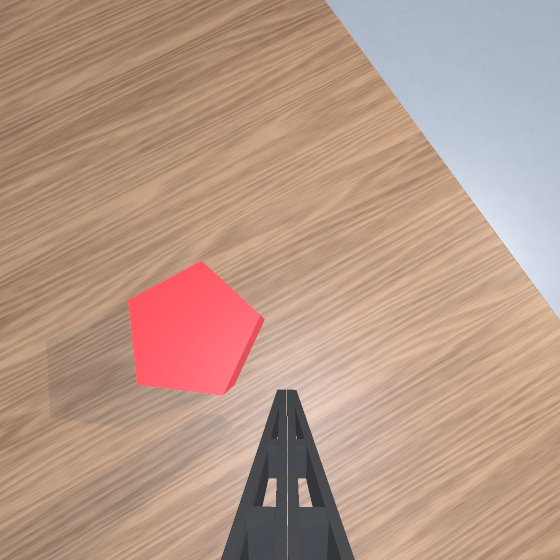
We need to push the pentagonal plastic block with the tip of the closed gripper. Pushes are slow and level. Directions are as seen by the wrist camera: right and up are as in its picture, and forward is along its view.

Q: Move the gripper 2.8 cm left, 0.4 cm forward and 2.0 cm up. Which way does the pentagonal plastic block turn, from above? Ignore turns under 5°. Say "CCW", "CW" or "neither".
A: neither

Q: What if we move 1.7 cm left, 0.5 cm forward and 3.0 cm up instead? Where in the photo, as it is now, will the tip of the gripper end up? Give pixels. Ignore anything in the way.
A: (247, 324)
